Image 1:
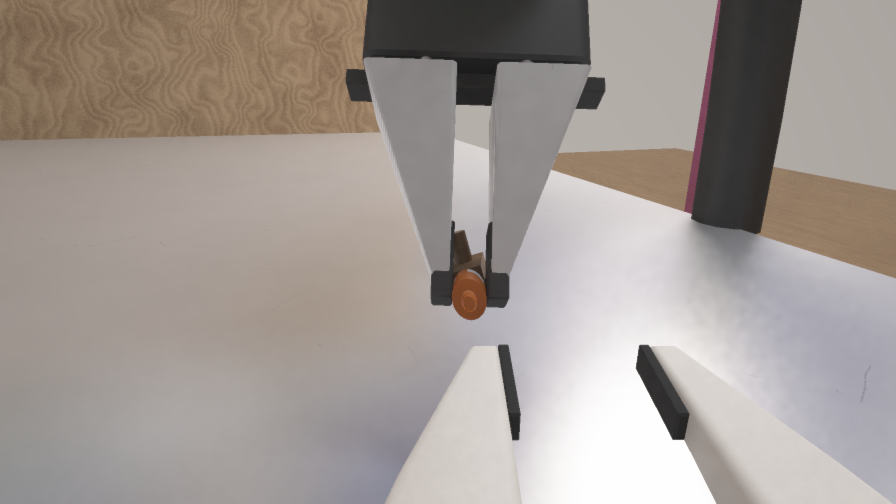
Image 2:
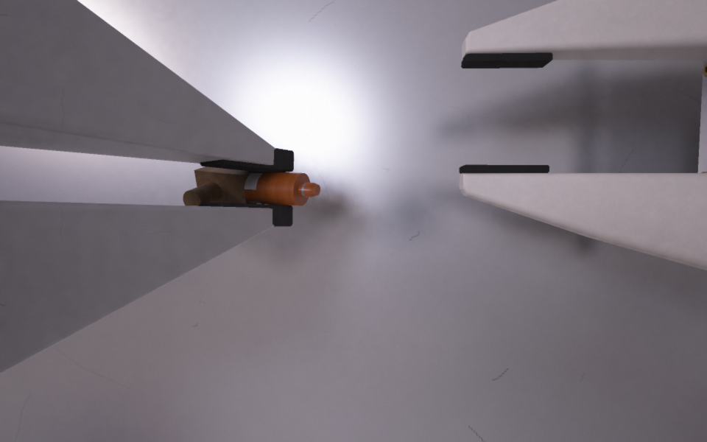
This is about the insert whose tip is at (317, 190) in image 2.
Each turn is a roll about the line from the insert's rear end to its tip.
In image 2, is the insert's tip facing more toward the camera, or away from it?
Toward
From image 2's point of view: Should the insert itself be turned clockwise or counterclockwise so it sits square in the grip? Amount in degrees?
Clockwise, 18 deg
